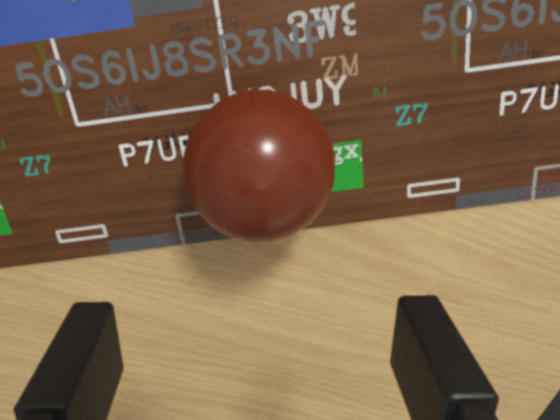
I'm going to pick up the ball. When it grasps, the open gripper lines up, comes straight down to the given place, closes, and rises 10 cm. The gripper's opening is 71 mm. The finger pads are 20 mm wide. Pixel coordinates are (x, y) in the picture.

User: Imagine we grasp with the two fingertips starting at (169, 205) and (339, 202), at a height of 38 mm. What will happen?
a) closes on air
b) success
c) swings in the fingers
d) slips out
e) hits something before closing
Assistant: b
